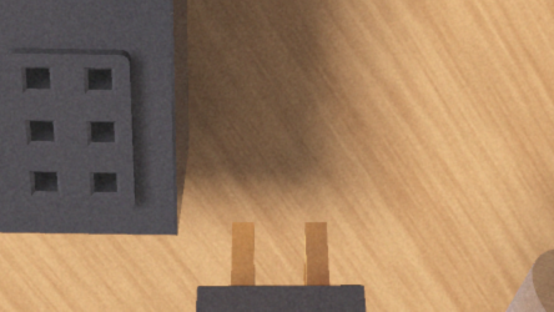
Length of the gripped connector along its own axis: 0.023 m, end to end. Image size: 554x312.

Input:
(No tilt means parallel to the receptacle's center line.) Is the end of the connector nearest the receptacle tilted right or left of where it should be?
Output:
left

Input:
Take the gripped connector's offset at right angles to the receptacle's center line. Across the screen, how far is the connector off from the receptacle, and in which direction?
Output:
28 mm to the right

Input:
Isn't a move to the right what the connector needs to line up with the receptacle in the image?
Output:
No

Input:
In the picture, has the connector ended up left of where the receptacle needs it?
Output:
No

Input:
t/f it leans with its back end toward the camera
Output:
false

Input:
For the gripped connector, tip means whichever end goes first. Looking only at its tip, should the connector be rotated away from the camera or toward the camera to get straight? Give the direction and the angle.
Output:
Away from the camera, 17°
